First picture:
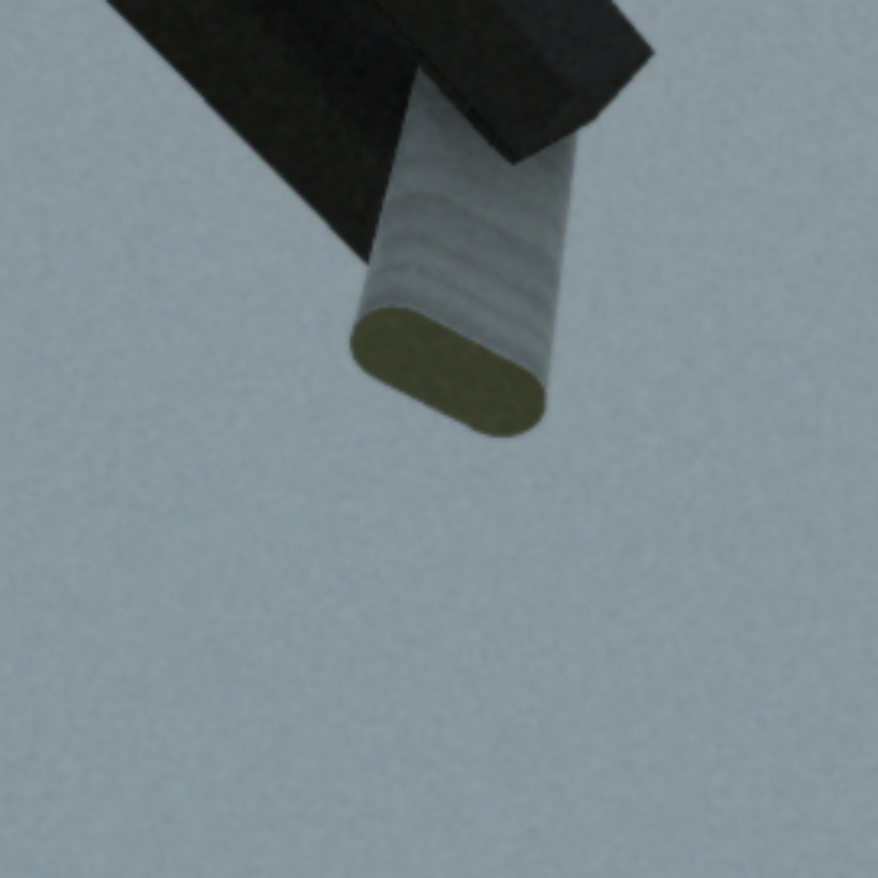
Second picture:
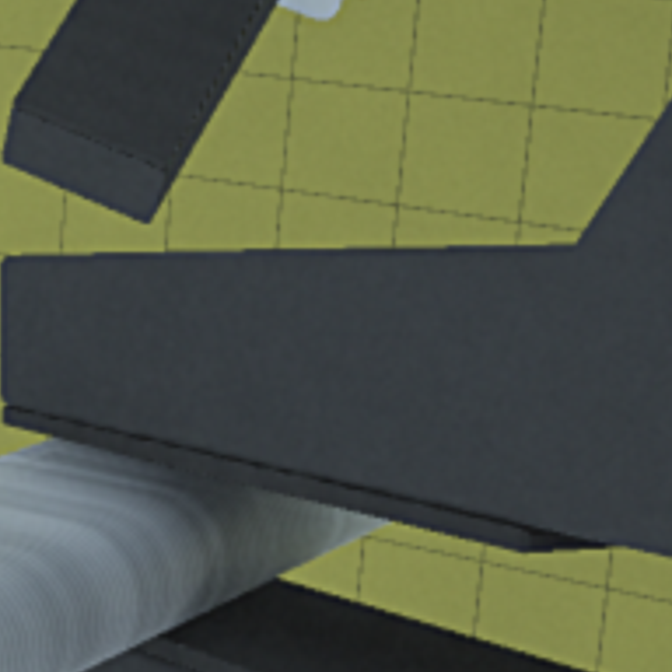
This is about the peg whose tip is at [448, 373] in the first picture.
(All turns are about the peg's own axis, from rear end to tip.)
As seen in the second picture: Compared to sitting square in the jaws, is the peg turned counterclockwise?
no

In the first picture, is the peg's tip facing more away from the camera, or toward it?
toward

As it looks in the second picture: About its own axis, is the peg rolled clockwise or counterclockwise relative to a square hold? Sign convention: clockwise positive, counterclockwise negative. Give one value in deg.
4

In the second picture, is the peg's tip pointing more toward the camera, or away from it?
away

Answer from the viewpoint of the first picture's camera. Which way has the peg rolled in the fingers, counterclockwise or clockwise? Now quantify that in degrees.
counterclockwise, 4°
